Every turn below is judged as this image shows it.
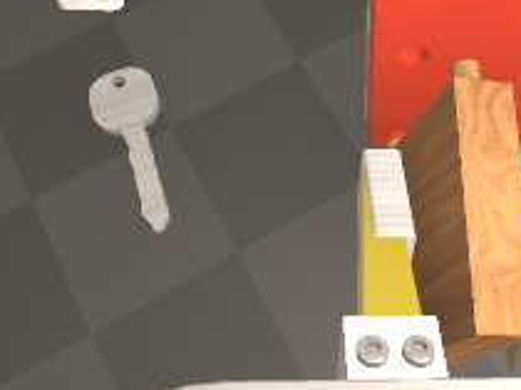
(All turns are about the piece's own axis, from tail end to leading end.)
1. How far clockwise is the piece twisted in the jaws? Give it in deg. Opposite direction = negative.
10
